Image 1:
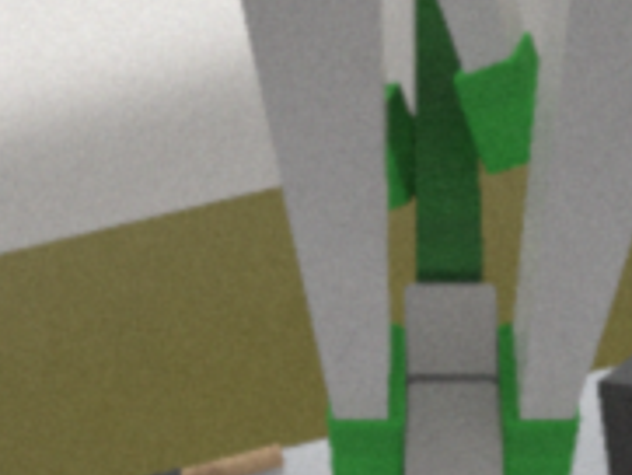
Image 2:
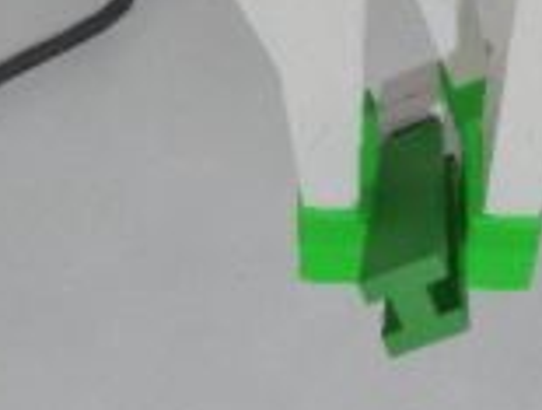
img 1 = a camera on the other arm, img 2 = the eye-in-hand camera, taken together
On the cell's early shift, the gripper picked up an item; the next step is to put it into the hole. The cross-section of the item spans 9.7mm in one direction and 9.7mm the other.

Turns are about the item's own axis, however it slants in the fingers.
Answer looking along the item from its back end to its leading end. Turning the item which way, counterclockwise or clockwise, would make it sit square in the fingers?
clockwise
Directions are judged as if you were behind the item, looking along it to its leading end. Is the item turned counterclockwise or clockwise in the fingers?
counterclockwise
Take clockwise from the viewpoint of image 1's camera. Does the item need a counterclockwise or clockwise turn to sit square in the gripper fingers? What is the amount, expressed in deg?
counterclockwise, 25°
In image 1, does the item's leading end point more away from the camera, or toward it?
toward
